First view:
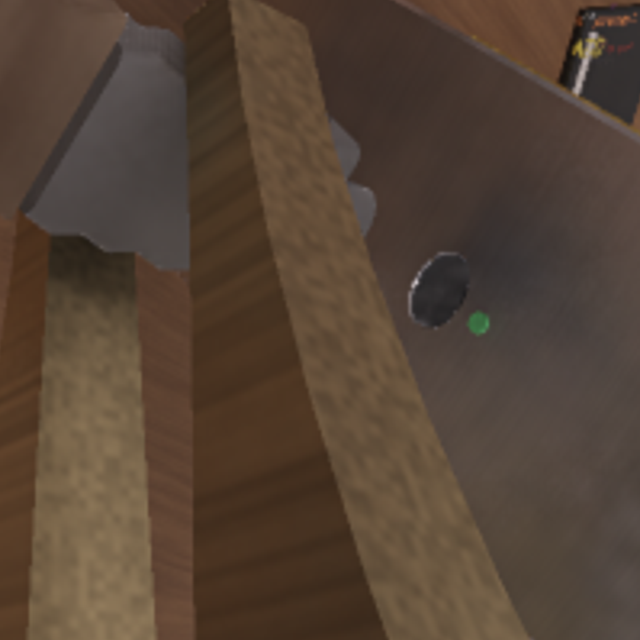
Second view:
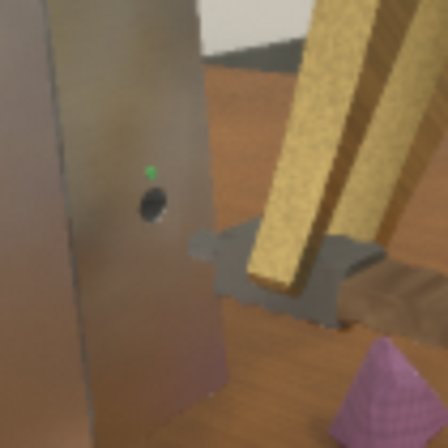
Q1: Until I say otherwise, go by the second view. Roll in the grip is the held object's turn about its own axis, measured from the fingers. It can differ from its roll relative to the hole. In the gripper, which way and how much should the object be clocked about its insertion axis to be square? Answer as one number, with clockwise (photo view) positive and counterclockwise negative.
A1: 31°

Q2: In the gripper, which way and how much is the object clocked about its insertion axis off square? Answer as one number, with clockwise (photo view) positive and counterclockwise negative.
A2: -31°

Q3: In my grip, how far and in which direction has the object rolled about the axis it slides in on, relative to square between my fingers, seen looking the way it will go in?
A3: 31° counterclockwise

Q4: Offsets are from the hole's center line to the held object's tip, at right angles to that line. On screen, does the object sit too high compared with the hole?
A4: No

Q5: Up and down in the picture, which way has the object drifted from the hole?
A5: Down

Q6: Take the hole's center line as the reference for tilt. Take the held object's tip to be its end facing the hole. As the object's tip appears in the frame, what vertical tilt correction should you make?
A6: Tip tilted down

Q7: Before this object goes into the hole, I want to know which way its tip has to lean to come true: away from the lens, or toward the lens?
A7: Away from the lens

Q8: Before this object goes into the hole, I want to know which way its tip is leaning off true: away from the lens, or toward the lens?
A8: Toward the lens

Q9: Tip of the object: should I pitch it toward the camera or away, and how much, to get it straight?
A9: Away, 3°
